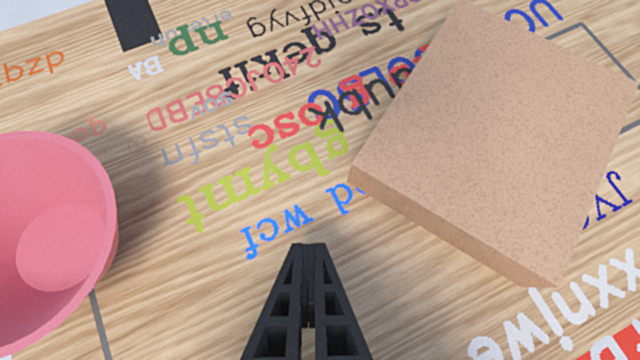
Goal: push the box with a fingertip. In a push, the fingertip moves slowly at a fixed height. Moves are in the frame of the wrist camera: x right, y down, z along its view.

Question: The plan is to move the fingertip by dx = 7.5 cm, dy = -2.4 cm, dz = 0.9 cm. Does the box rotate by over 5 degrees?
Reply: Yes

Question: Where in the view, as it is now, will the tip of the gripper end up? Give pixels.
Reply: [472, 198]

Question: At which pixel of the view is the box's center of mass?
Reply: [488, 133]

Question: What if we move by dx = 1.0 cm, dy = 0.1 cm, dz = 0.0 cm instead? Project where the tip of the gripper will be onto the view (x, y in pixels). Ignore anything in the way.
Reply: [331, 256]

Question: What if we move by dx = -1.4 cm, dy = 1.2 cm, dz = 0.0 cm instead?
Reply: [276, 283]
